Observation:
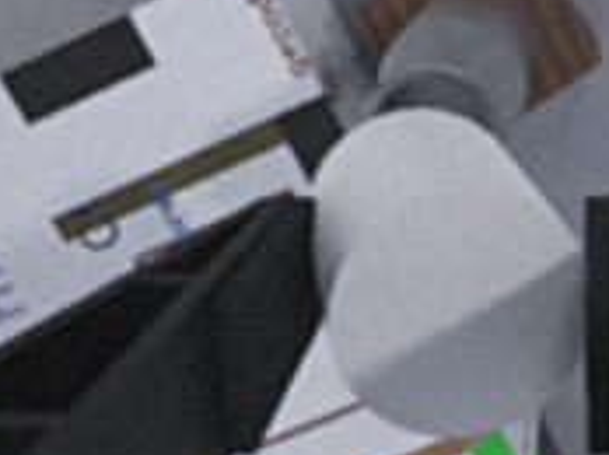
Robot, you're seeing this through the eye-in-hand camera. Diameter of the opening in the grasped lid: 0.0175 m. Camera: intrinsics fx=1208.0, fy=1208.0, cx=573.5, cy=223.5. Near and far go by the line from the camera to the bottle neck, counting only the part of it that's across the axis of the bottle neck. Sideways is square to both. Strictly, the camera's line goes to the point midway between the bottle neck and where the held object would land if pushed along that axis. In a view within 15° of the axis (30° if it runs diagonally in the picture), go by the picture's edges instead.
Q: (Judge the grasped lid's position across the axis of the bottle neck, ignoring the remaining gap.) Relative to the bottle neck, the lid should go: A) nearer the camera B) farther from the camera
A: B
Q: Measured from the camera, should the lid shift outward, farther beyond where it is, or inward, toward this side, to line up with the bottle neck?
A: Outward
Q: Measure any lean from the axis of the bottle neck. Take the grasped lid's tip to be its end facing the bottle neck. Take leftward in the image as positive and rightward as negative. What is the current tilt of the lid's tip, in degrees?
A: 14°
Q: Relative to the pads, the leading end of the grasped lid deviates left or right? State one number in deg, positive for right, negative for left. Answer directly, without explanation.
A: -15
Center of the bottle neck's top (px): (430, 135)
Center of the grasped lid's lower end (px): (417, 213)
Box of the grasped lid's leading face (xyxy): [307, 108, 522, 313]
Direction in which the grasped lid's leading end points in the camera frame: [-0.26, -0.32, 0.91]
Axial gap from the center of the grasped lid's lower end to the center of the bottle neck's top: 30.5 mm
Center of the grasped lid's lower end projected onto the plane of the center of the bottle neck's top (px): (449, 134)
